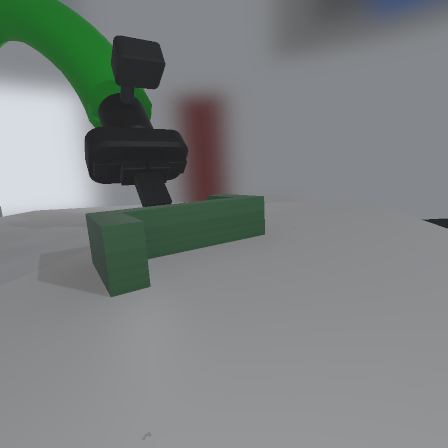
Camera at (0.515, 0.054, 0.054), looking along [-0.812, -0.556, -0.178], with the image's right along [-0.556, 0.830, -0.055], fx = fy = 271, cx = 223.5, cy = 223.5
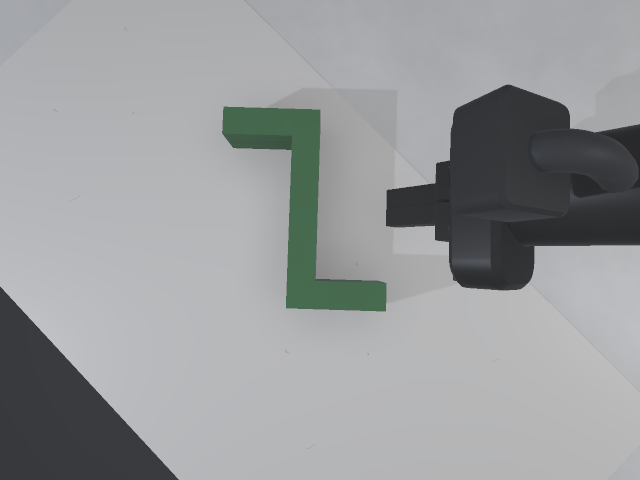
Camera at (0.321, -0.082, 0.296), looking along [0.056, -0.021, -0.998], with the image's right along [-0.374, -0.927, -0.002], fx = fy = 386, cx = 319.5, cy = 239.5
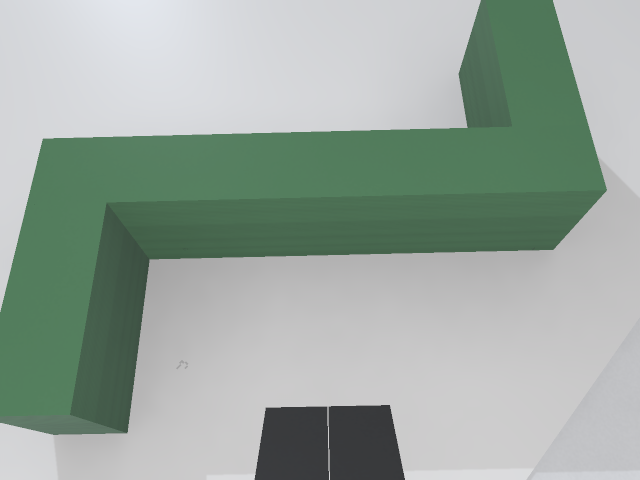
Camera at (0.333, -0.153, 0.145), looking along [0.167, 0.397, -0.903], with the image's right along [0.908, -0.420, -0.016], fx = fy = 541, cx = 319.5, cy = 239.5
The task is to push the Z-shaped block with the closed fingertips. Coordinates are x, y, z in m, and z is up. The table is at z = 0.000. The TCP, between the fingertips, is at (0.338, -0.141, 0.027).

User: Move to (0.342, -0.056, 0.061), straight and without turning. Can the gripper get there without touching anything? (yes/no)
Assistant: yes
